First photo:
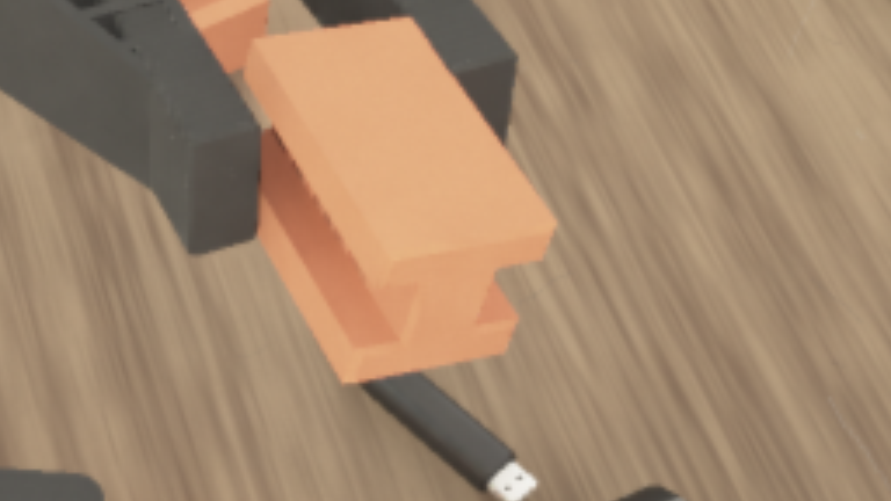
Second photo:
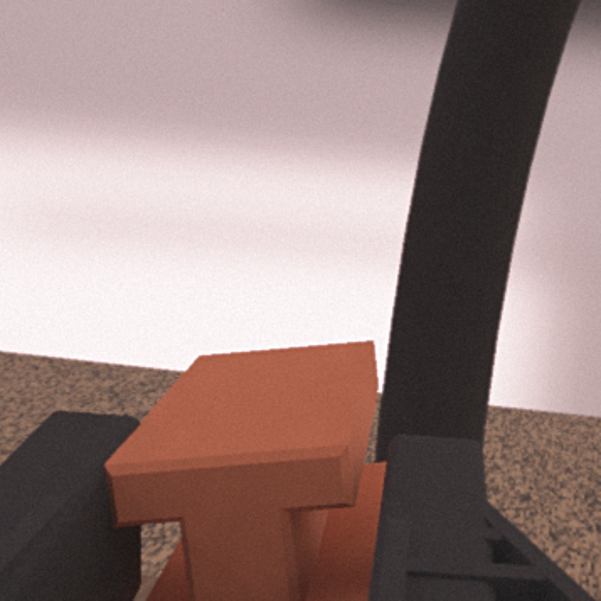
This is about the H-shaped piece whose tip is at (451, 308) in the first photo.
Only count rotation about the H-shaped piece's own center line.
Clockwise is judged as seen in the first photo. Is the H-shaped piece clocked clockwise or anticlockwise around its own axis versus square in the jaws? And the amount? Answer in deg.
9° clockwise

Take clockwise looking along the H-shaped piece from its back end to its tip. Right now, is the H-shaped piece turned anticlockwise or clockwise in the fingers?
Anticlockwise

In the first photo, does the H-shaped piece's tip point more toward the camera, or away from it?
Toward

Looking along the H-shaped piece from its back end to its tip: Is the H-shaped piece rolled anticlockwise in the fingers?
Yes

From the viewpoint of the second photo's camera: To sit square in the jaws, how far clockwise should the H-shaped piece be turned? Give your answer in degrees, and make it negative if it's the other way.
+9
